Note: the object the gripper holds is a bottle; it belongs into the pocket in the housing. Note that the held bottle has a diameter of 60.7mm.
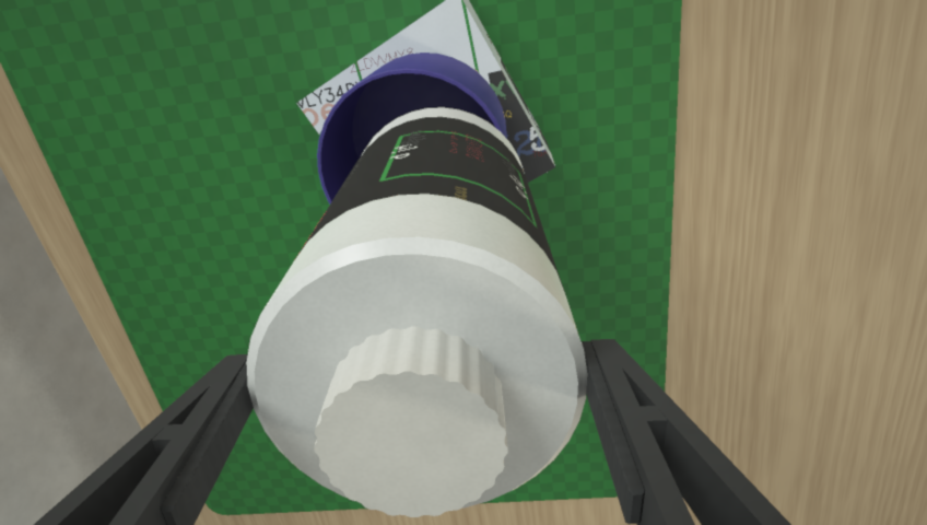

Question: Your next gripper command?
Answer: Swing the bottle's back end 2° left, pivoting on its leading end. Shift the bottle 12.2 mm left and 3.7 mm towards the camera. Then guide it straight in.

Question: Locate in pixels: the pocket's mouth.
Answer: (412, 170)

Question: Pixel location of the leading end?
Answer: (440, 193)

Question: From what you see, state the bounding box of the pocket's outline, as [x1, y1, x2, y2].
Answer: [320, 73, 504, 253]

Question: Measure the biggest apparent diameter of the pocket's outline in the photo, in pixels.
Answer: 188

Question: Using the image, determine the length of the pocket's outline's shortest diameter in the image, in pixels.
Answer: 176

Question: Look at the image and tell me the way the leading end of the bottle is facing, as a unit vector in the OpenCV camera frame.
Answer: [0.00, -0.44, 0.90]

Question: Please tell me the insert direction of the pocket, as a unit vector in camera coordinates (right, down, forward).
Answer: [0.05, -0.44, 0.89]

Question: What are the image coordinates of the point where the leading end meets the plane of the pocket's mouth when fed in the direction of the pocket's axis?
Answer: (441, 190)

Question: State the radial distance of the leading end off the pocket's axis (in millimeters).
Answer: 12.7
